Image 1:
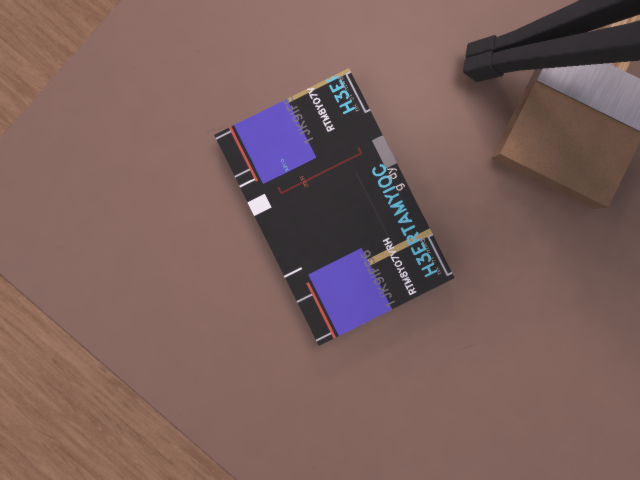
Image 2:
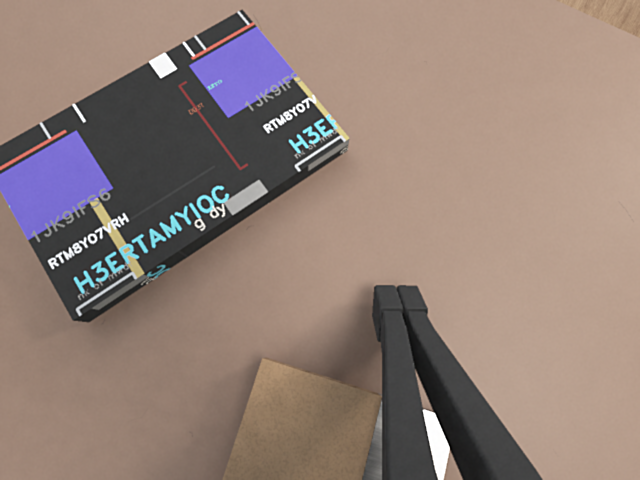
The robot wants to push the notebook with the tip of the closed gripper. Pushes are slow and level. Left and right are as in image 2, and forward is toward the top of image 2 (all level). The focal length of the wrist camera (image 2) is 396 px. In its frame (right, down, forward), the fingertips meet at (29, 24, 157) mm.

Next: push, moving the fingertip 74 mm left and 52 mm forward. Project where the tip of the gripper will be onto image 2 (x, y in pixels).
(215, 178)

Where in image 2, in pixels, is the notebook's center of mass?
(171, 153)

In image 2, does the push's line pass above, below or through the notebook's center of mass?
Through it

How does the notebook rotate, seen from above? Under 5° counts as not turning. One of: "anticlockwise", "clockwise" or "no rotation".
no rotation

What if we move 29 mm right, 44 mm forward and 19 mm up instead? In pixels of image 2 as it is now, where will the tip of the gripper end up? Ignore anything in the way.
(473, 177)
